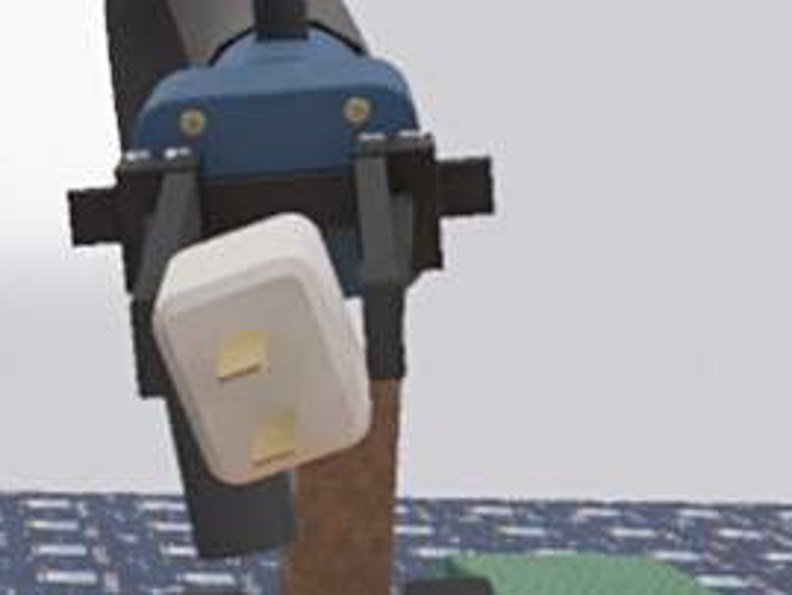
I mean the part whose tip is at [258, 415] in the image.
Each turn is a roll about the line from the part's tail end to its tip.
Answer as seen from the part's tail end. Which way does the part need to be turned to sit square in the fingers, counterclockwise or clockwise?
Counterclockwise

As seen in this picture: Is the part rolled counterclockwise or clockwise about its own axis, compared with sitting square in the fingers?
Counterclockwise

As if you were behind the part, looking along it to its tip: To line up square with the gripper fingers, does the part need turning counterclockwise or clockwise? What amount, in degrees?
Counterclockwise, 16 deg

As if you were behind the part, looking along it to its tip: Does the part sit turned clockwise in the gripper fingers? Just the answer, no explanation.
Yes
